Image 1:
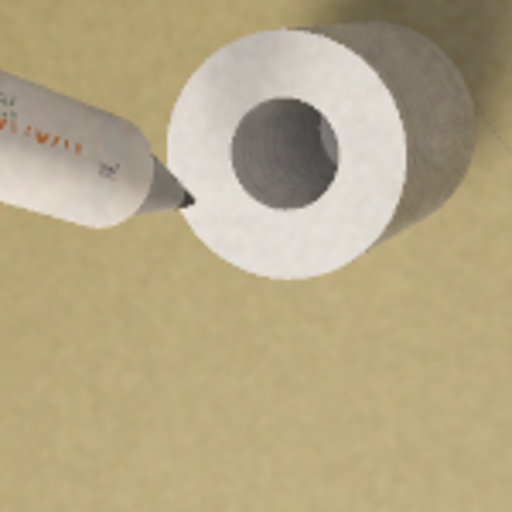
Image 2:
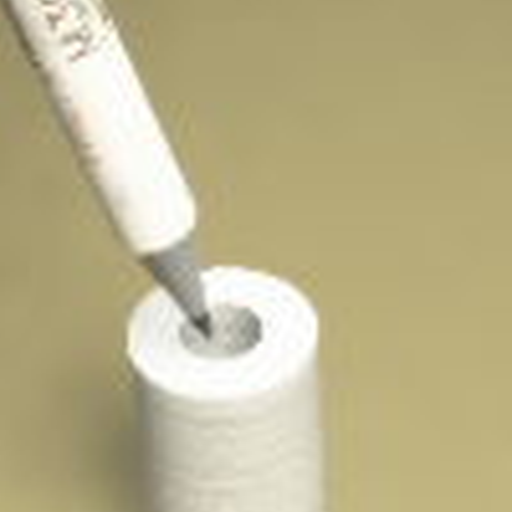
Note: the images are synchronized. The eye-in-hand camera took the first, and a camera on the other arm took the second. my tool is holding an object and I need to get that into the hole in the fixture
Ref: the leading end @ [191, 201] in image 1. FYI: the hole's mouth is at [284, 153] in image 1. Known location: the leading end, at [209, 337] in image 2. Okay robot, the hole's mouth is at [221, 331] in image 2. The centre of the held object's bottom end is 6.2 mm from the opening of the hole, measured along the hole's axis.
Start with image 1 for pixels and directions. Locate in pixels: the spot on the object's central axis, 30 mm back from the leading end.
[26, 145]
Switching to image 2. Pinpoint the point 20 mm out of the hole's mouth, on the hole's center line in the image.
[210, 197]
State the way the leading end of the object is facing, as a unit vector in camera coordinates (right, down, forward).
[0.35, 0.74, 0.58]
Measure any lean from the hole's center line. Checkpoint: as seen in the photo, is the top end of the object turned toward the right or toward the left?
left
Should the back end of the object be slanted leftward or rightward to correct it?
It should be slanted rightward.
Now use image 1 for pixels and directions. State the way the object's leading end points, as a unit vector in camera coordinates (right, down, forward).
[0.40, 0.30, 0.87]
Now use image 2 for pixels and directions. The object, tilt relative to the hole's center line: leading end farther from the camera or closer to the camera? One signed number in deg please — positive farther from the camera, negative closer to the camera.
-2
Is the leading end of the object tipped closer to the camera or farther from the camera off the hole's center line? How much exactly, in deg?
closer, 2°
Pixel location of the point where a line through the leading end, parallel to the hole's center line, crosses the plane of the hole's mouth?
[213, 377]
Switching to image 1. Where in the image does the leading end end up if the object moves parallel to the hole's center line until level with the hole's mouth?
[211, 194]
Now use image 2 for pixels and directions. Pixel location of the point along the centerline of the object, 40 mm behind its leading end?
[76, 56]
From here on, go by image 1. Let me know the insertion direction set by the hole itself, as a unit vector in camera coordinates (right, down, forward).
[0.27, 0.08, 0.96]
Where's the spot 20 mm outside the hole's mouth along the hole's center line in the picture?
[223, 173]
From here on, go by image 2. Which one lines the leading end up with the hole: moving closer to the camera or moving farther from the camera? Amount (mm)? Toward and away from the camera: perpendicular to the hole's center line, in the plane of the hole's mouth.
farther, 7.7 mm
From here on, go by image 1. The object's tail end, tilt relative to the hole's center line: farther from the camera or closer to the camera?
farther
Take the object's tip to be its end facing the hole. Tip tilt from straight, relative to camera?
4° toward the camera.
